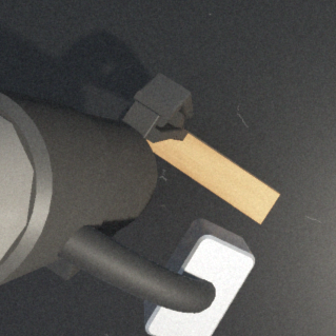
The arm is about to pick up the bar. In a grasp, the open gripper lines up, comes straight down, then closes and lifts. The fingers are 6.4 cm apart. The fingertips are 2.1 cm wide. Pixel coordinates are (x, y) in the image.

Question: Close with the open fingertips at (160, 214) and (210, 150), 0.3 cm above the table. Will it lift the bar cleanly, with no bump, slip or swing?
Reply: No.
